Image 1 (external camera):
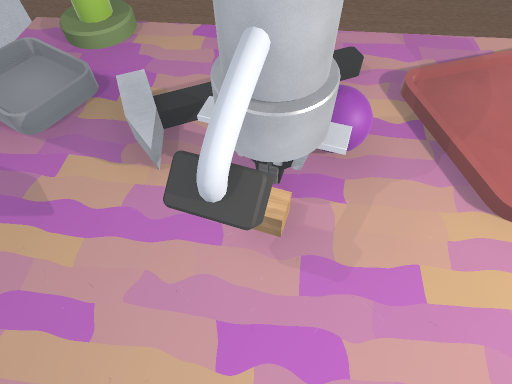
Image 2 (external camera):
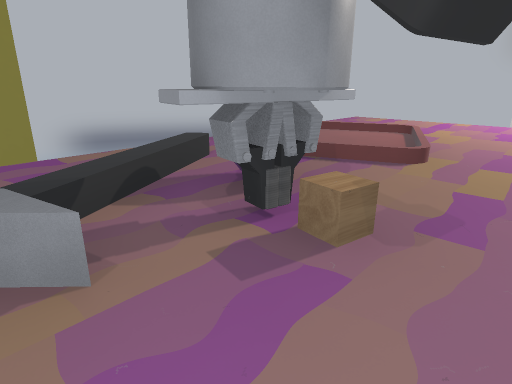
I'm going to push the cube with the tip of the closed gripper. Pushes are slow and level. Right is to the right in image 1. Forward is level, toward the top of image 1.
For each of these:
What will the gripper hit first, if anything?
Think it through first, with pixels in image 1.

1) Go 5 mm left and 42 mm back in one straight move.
Path of the gripper's tip: (271, 173) to (266, 215)
Height above the table: 6 mm to 6 mm
After 19 mm, a finger hits the cube at (273, 202).
Answer: The cube
